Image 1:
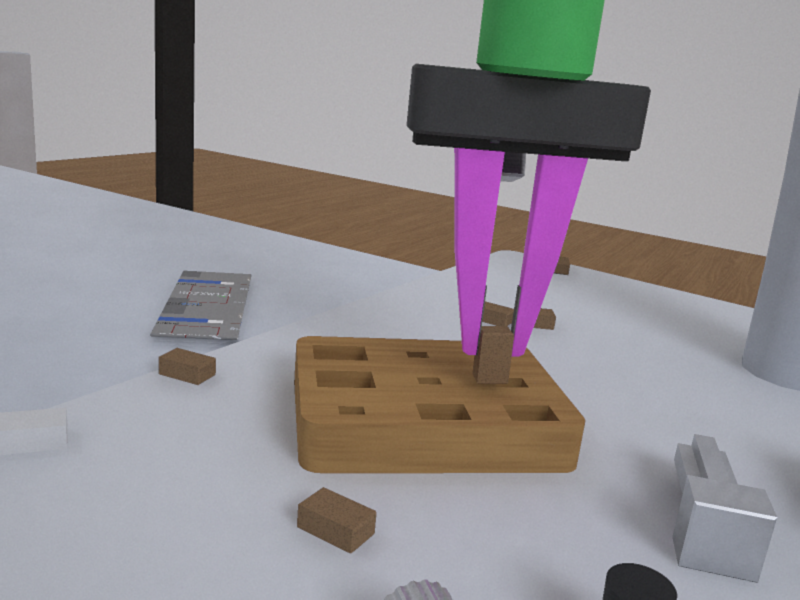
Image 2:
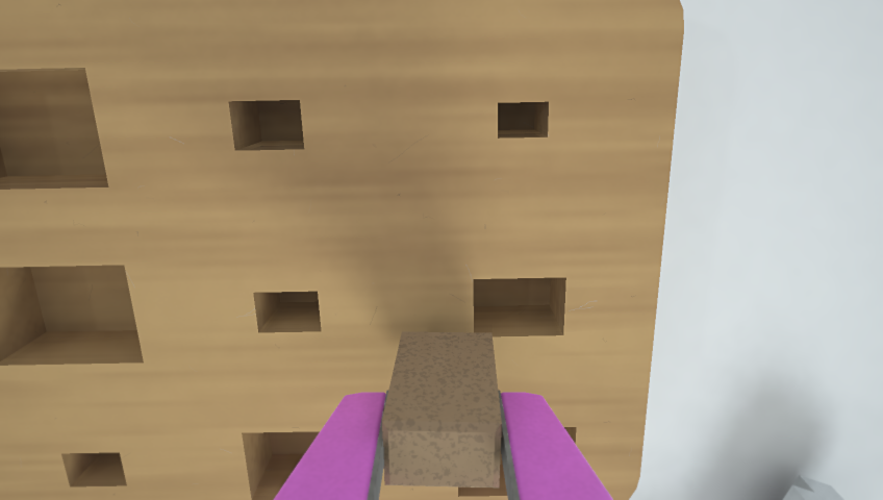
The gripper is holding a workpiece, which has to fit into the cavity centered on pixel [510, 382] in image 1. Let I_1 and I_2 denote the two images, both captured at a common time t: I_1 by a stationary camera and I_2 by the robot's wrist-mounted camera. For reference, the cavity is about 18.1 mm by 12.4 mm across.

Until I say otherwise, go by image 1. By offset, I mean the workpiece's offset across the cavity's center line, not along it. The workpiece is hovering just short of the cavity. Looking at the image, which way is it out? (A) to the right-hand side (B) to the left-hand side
B
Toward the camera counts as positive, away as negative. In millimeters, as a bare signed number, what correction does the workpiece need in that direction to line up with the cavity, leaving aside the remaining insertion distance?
-12
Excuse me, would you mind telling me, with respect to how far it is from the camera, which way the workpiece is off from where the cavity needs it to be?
Too near the camera
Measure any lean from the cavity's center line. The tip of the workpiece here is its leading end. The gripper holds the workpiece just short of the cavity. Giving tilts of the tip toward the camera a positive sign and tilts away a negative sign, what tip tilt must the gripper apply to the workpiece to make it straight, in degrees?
+2°
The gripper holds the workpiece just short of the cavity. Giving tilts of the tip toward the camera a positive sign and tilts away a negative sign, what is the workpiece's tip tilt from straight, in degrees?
-2°
